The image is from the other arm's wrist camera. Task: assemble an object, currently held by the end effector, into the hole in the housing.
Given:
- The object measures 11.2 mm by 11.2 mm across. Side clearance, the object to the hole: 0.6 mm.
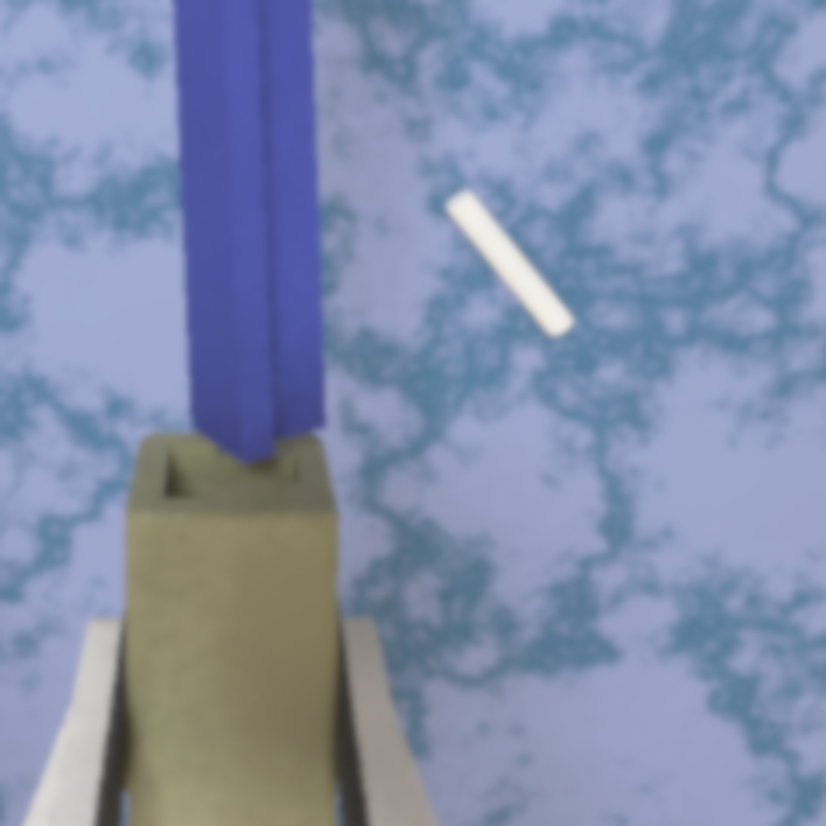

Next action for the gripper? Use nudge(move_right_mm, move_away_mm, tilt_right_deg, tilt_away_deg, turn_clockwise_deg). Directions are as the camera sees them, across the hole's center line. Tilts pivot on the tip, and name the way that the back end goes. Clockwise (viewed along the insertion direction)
nudge(-3.3, -3.4, 2, -2, 27)
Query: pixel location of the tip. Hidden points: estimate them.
[266, 432]
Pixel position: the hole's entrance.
[231, 469]
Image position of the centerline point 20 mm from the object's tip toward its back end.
[258, 230]
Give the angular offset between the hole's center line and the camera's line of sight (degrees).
67
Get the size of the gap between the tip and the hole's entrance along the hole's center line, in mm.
2.3
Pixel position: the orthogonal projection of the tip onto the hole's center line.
[231, 446]
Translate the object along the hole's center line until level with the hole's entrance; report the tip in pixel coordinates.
[266, 455]
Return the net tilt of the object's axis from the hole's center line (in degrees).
3
